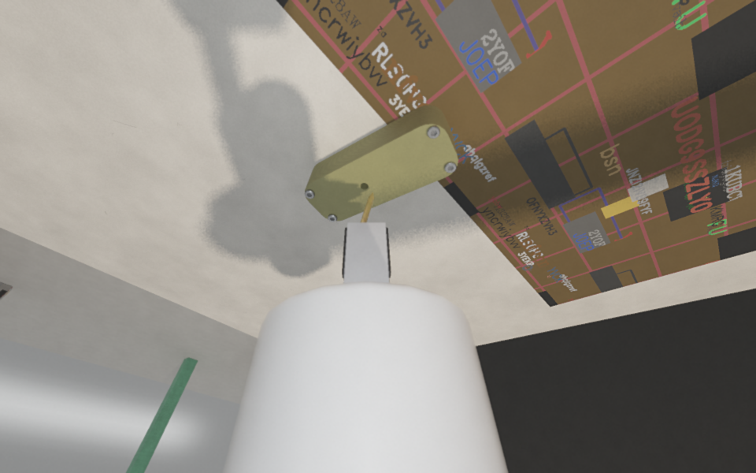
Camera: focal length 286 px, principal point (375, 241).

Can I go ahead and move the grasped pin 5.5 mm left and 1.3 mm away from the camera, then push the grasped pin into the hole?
No. Swing the grasped pin's back end 7° right, pivoting on its tip. Then make that move, and guide it straight in.
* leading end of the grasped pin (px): (372, 192)
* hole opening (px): (364, 186)
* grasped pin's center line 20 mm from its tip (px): (365, 216)
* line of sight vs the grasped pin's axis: 40°
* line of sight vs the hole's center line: 38°
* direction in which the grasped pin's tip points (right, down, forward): [0.19, -0.73, 0.66]
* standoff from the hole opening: 6.3 mm
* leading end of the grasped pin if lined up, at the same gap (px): (363, 193)
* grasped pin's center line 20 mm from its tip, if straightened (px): (369, 216)
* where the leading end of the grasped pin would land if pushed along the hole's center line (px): (373, 186)
